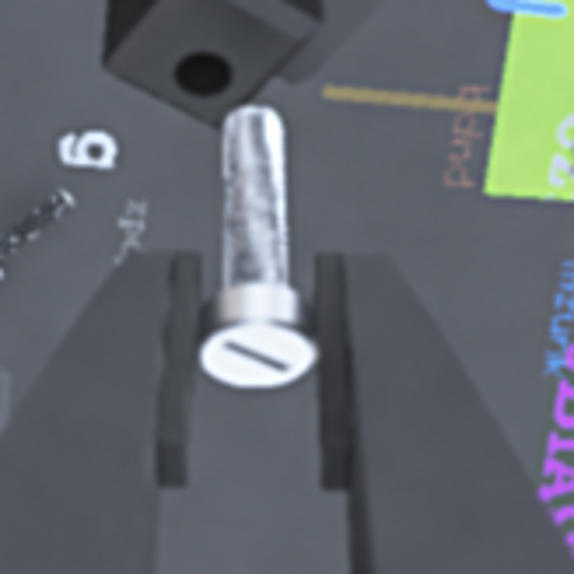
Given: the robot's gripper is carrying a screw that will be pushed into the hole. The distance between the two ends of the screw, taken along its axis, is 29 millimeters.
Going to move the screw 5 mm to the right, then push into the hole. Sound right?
Not yet. That move goes the wrong way. Tilt the screw's tail end 5° toward the viewer, pivoting on its leading end. Move the screw 5 mm to the left. Then push it straight in.

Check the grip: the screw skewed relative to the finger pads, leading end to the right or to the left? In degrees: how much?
left, 2°

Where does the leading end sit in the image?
[253, 124]

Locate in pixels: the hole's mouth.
[203, 74]

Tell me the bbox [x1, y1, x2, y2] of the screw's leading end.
[226, 105, 280, 142]

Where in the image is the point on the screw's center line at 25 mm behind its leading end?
[256, 318]

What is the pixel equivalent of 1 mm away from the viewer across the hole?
7.0

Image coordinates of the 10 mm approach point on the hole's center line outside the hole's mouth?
[202, 138]

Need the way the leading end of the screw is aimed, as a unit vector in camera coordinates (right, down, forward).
[-0.01, -0.82, 0.58]

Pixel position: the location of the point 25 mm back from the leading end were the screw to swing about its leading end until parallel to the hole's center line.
[255, 304]

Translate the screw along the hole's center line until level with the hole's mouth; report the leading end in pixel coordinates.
[253, 75]
